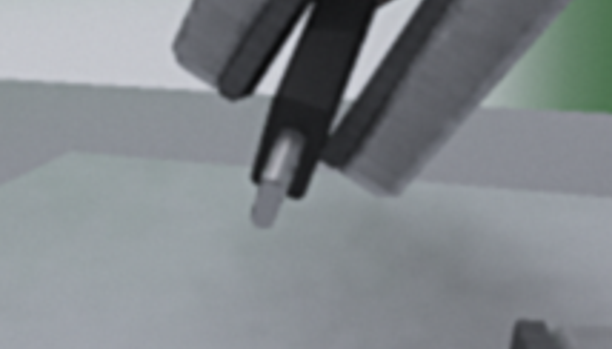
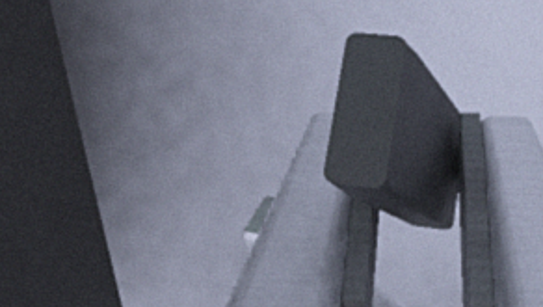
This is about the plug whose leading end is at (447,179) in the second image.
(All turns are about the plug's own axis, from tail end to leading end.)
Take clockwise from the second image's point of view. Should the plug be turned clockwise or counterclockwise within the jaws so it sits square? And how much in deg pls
Counterclockwise, 7°
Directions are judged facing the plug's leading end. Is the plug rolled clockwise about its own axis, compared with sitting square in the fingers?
No
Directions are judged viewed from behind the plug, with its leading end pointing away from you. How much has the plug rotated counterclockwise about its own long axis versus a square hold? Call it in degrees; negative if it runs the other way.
-7
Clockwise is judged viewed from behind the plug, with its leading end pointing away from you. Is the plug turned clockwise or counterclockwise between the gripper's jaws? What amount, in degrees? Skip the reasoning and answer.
Clockwise, 7°
